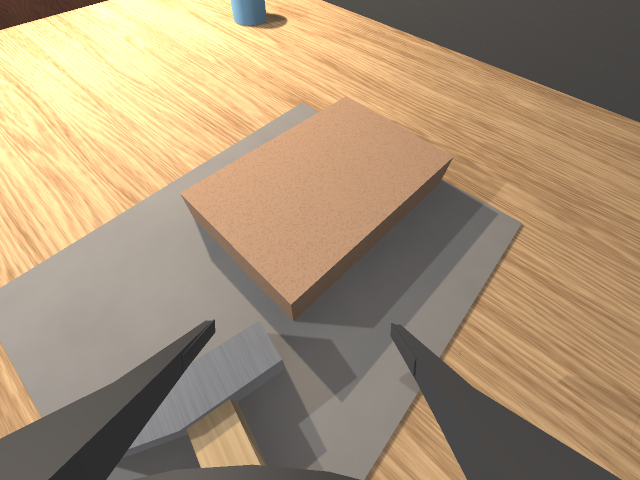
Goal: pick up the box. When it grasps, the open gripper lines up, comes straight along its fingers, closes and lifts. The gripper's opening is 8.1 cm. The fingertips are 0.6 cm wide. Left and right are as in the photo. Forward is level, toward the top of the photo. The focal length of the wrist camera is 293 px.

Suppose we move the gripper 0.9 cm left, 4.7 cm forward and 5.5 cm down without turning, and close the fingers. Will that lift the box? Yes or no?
No

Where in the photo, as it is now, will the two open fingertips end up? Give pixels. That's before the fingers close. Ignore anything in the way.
(237, 282) and (352, 285)

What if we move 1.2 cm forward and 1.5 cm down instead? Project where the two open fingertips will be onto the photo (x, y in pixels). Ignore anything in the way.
(227, 312) and (381, 315)

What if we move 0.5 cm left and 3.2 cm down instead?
(221, 343) and (368, 346)
